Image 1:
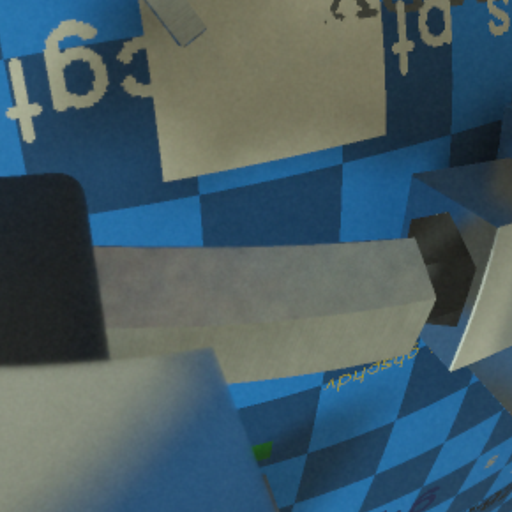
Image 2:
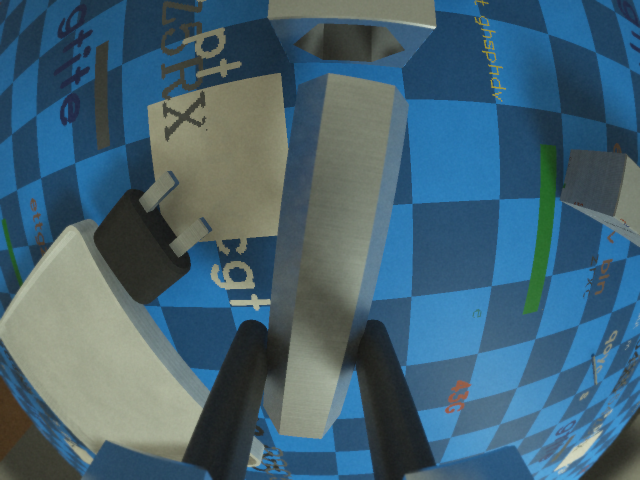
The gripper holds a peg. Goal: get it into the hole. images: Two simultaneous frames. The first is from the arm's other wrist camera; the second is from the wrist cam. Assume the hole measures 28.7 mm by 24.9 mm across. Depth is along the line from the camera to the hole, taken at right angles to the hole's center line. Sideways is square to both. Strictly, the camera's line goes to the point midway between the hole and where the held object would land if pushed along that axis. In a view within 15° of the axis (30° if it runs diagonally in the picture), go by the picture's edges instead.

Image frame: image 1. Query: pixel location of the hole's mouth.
(434, 270)

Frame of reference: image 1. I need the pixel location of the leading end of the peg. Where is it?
(392, 294)

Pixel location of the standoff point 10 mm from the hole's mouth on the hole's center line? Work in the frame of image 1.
(401, 279)

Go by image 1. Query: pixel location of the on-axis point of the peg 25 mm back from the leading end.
(294, 306)

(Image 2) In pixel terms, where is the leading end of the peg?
(354, 93)

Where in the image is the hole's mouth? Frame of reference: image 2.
(349, 45)

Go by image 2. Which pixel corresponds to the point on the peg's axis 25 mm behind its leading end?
(339, 194)

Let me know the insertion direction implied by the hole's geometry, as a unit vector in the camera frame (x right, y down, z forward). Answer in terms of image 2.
[0.03, -0.96, -0.28]

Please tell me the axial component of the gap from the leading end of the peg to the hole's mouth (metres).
0.0139

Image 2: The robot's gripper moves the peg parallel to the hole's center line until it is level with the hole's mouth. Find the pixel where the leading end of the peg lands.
(355, 41)

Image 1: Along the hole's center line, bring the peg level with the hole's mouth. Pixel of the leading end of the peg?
(440, 282)

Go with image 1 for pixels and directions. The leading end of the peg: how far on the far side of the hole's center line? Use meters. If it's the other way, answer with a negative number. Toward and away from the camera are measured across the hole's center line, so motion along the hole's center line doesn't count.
-0.0015

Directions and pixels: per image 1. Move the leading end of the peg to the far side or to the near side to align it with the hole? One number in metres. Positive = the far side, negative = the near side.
0.0015

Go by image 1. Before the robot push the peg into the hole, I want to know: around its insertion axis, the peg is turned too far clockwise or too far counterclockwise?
Too far clockwise

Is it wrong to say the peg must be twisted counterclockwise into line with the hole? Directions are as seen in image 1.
No

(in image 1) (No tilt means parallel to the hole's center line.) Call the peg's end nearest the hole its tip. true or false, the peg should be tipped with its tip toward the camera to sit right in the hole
true

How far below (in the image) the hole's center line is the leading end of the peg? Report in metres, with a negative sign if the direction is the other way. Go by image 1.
0.0028

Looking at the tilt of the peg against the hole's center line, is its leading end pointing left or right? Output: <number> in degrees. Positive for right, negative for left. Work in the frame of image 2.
6.7
